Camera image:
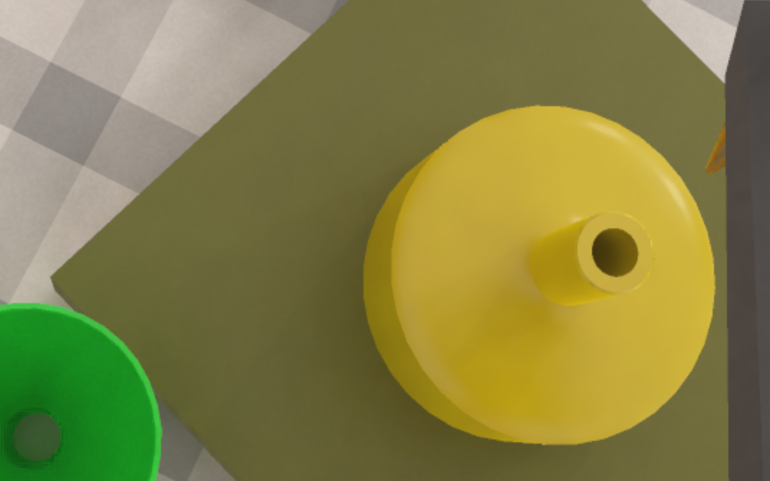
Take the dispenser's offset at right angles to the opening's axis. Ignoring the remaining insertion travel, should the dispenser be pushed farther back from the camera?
No.

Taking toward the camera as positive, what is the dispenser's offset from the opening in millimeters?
-4.9 mm

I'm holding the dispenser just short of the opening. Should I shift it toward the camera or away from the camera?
I should shift it toward the camera.

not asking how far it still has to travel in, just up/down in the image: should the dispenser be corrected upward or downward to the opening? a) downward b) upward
a

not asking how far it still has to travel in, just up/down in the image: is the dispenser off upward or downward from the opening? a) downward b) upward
b

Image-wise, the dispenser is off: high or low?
High

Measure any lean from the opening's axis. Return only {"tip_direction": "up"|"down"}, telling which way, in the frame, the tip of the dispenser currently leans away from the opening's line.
{"tip_direction": "down"}

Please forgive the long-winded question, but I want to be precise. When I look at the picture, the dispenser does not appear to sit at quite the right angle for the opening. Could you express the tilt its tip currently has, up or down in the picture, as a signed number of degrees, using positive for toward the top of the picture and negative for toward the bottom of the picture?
-9°

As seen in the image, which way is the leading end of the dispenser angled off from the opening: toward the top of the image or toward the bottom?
bottom

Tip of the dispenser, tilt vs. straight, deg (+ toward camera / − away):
-7°

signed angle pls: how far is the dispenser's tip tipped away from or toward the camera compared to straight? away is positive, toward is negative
+7°
